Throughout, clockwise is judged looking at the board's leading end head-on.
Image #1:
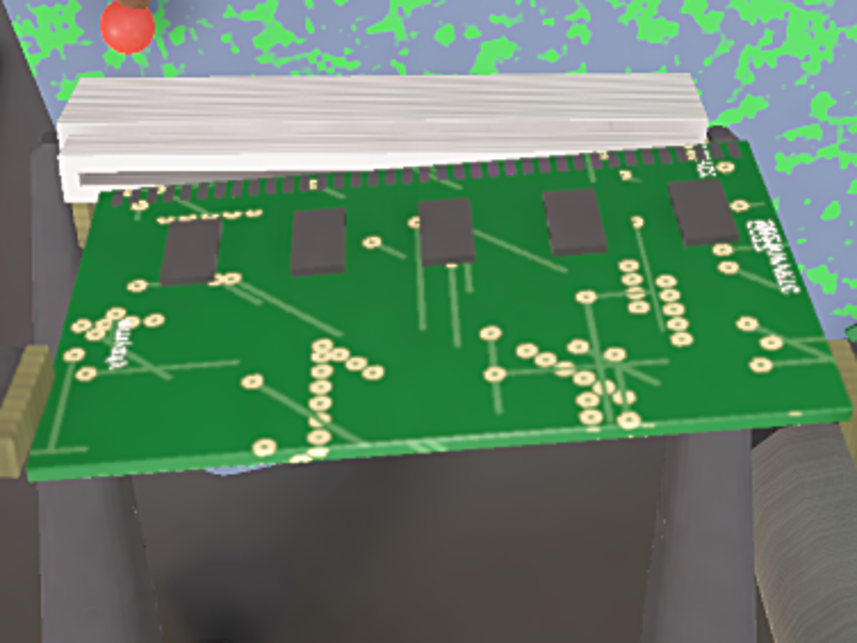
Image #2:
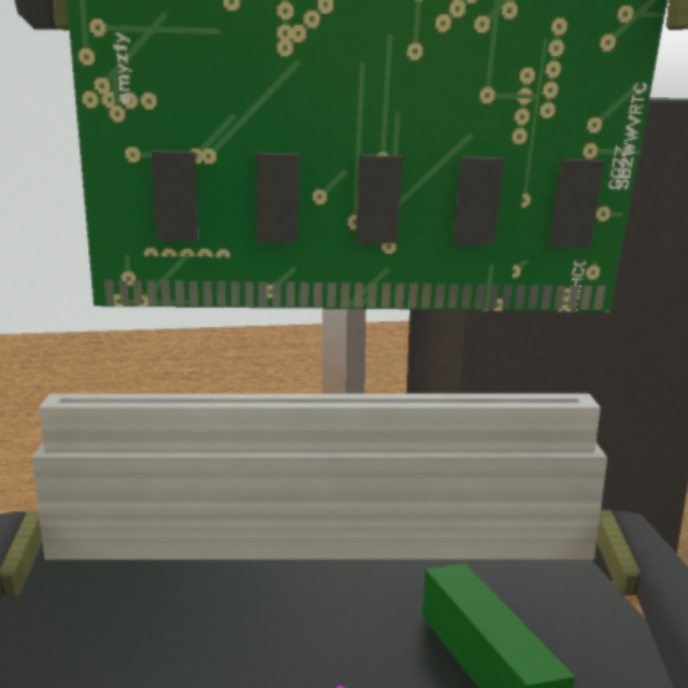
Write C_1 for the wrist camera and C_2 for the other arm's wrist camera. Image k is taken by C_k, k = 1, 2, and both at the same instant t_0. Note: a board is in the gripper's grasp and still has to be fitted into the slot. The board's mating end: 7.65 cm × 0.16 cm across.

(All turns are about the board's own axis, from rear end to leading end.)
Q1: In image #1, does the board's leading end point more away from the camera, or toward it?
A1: Away

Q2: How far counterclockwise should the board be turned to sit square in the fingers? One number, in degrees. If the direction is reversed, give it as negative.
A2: 4

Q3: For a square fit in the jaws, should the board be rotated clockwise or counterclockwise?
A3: Counterclockwise
